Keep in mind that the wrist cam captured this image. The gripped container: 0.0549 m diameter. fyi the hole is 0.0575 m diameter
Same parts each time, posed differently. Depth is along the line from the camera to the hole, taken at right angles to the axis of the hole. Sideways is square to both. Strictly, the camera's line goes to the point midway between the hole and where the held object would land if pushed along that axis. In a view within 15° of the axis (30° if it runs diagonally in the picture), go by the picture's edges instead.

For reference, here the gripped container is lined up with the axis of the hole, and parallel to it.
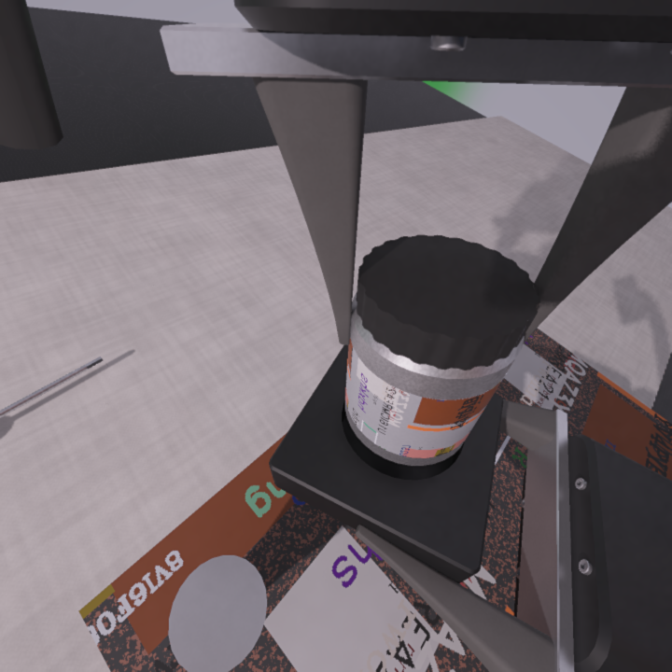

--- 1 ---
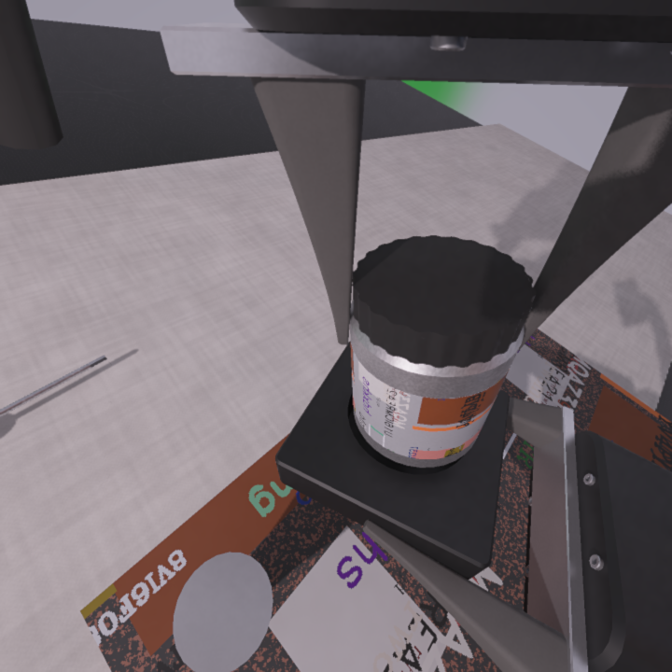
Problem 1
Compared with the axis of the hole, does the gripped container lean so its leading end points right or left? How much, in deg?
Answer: right, 4°

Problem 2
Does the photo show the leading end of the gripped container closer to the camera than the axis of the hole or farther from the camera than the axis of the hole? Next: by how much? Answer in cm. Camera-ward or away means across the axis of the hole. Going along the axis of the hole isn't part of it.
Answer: closer, 0.16 cm
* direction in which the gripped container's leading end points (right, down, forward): [0.06, 0.72, 0.69]

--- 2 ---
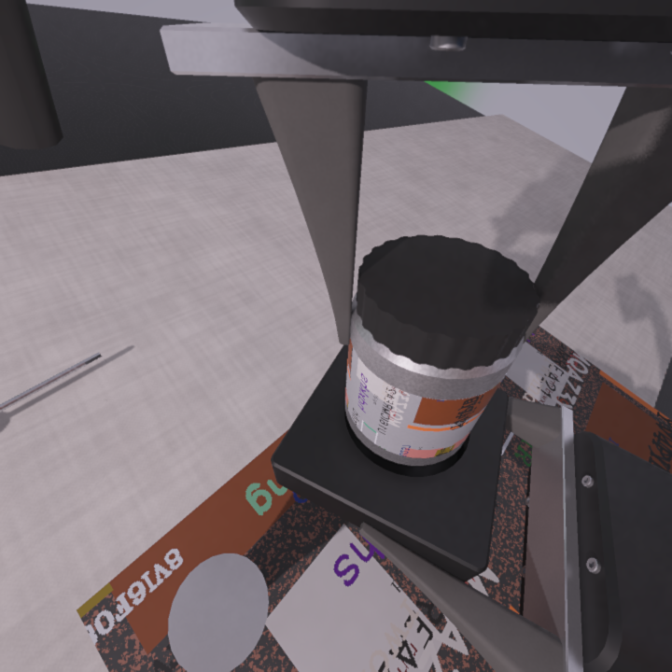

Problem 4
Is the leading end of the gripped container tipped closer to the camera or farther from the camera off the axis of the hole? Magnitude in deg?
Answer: 0°

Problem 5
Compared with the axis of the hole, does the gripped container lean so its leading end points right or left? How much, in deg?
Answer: 0°
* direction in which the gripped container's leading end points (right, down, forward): [-0.02, 0.71, 0.71]

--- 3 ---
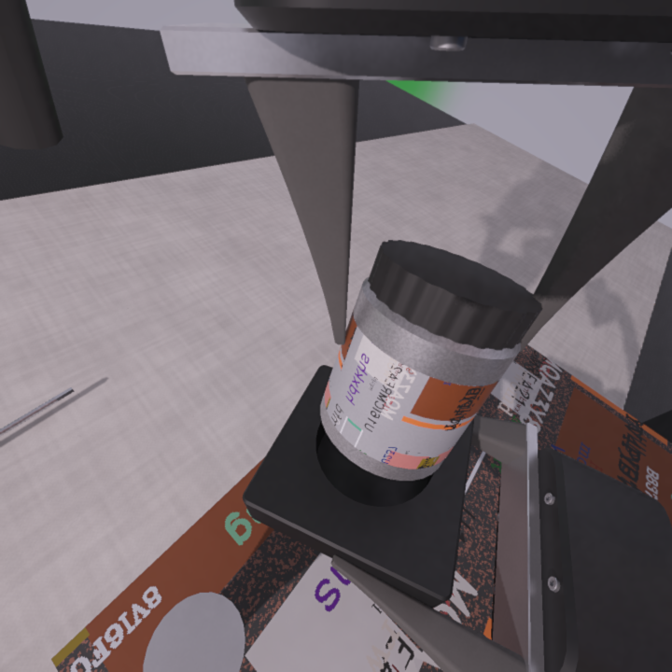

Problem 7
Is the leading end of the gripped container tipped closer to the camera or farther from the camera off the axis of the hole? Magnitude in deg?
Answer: closer, 17°

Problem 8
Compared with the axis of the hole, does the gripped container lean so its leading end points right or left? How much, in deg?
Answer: left, 11°

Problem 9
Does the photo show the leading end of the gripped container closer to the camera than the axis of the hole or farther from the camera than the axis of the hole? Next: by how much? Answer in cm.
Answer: closer, 0.28 cm
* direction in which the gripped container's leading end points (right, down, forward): [-0.27, 0.82, 0.50]

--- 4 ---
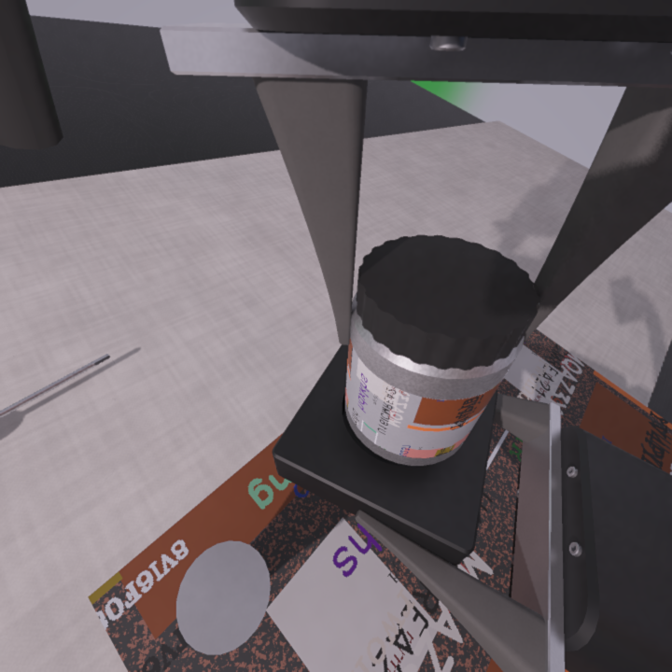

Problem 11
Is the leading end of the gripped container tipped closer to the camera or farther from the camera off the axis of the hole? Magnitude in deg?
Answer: farther, 1°

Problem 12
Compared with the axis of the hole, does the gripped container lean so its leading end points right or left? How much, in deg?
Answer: 0°

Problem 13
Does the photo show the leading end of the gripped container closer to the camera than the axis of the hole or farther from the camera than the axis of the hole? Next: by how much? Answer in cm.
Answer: closer, 0.60 cm
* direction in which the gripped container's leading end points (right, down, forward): [-0.02, 0.71, 0.71]

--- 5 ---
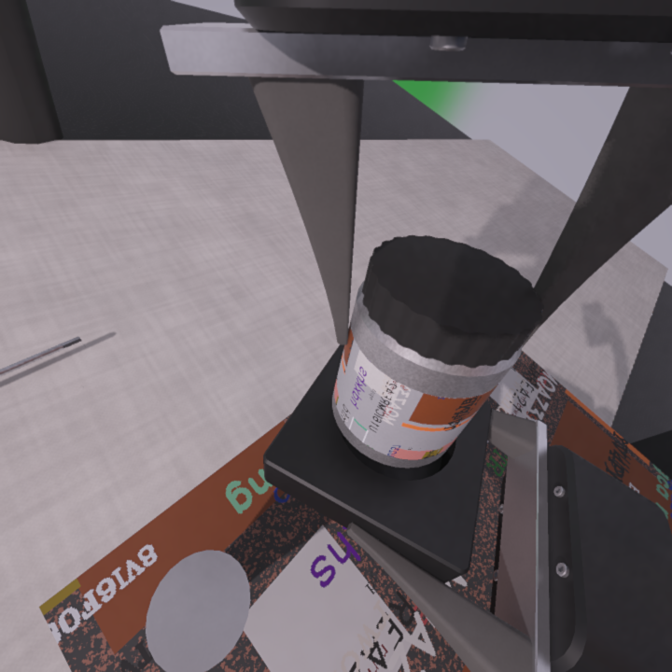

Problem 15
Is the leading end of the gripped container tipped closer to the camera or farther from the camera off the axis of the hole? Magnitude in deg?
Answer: closer, 2°

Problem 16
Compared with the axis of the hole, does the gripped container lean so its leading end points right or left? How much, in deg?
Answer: 0°

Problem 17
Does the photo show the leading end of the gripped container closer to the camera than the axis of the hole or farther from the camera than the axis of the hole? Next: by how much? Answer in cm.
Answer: closer, 0.45 cm
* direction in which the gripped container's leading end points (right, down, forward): [-0.15, 0.72, 0.68]

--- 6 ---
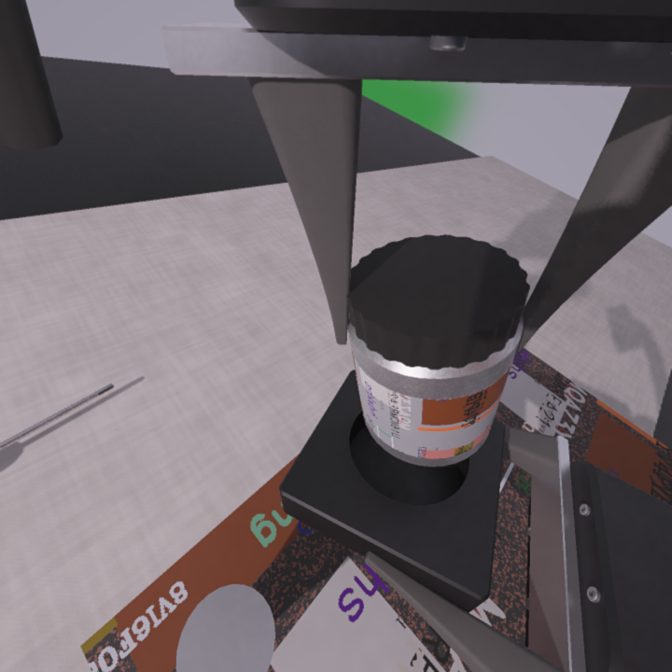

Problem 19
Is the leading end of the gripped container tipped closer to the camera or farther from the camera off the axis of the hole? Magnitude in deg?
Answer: farther, 8°

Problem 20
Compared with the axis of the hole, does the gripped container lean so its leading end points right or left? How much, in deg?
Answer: right, 8°

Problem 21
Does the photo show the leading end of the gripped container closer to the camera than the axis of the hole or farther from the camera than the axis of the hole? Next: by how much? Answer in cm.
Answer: farther, 0.53 cm
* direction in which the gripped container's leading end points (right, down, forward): [0.16, 0.71, 0.69]

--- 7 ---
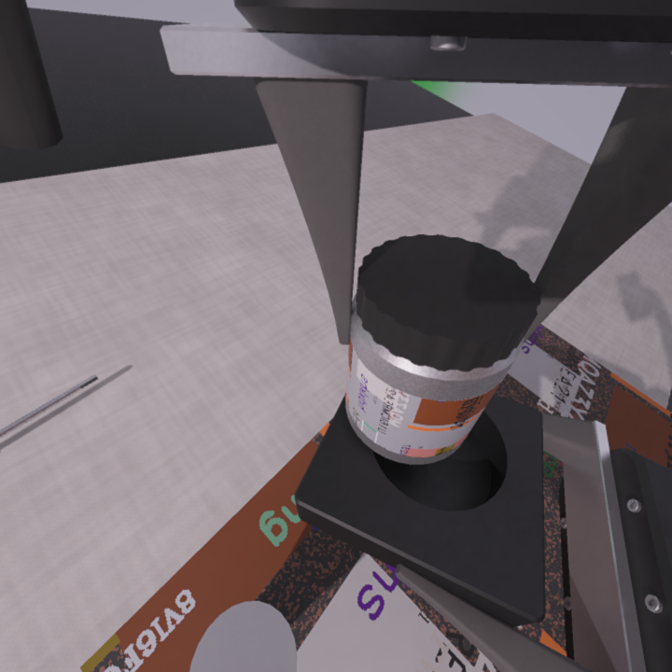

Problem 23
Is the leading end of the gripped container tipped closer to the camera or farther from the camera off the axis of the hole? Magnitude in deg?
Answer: farther, 1°

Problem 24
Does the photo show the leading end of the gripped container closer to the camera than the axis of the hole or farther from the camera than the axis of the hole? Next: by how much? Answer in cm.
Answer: farther, 0.70 cm
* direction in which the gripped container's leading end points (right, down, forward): [-0.01, 0.70, 0.72]
